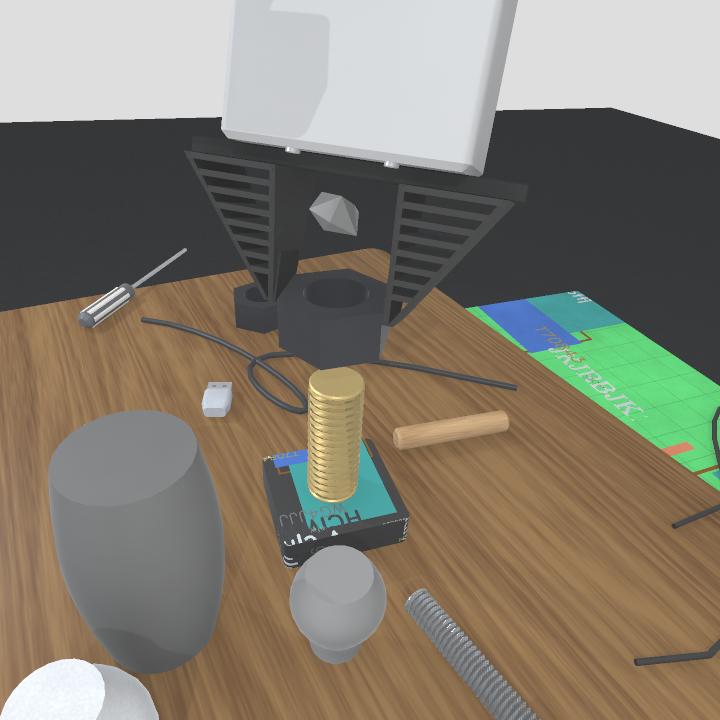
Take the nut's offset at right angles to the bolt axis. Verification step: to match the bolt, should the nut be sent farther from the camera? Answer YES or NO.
YES
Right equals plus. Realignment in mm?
1 mm
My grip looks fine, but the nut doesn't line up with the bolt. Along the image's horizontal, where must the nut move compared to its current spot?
To the right of it.
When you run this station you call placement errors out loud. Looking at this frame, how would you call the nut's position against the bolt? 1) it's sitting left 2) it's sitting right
1
